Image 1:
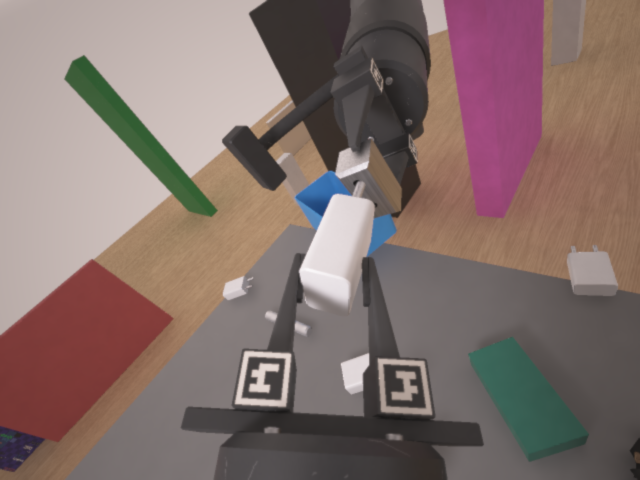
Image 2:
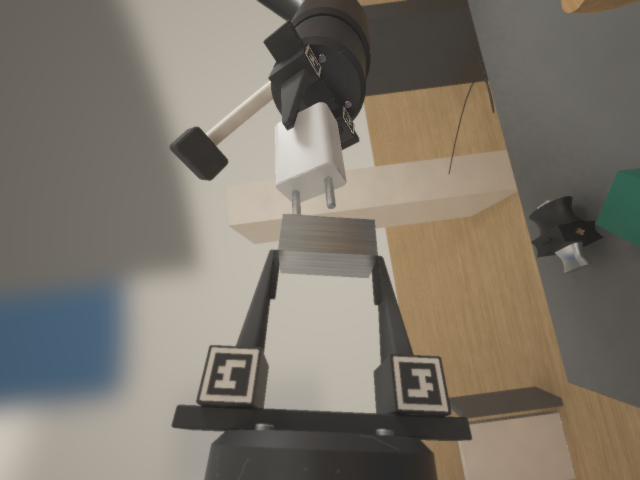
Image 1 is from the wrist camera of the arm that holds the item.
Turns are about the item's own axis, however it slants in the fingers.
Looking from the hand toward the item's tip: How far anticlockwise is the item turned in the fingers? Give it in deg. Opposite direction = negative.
5.7
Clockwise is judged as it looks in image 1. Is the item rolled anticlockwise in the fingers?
yes
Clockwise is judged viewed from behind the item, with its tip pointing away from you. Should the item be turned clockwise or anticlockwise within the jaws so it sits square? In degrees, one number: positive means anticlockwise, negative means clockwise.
-5.7
